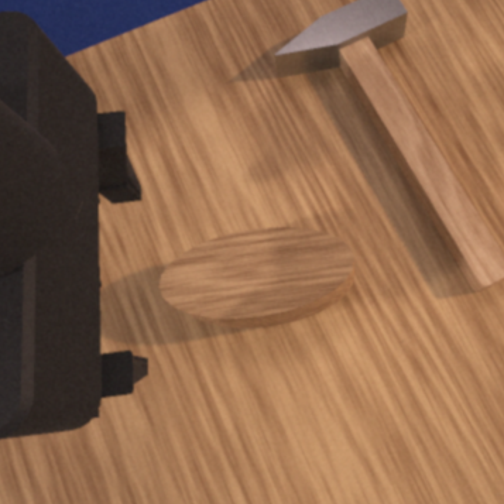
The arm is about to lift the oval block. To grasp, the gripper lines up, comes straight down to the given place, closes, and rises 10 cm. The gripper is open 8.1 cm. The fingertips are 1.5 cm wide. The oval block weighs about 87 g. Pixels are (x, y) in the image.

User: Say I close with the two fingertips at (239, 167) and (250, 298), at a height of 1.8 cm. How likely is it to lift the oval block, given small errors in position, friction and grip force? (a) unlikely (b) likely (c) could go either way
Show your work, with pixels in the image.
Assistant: Way in: a finger hits the oval block at (230, 294).
Answer: a
